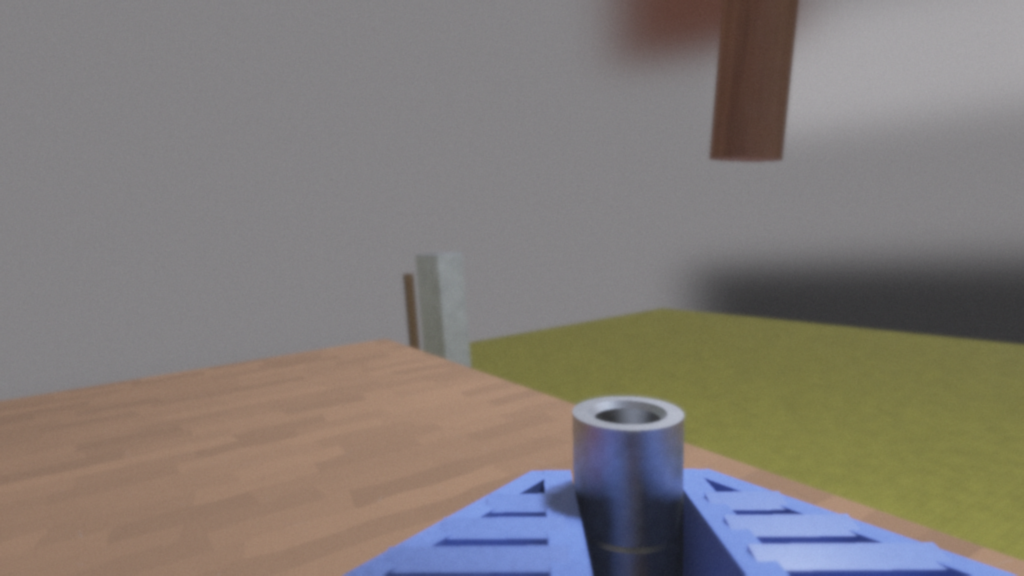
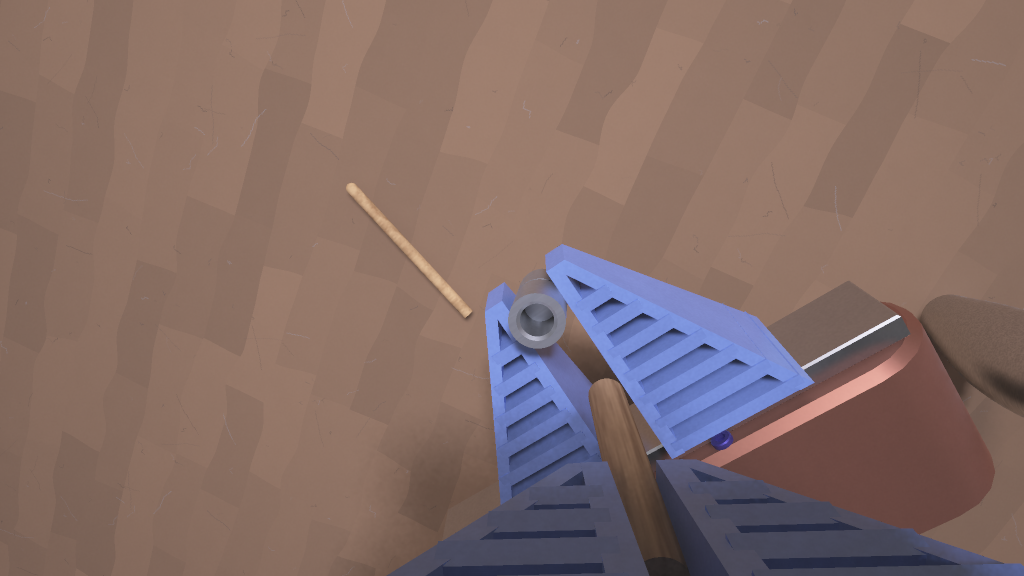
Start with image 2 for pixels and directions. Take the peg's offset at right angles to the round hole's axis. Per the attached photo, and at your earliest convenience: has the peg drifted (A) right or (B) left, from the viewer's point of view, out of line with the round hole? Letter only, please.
A
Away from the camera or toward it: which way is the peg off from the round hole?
away
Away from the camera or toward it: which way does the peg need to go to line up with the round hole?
toward
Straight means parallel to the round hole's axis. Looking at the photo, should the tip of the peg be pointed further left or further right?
It should be pointed further right.
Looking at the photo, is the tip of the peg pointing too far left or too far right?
It's pointing too far left.
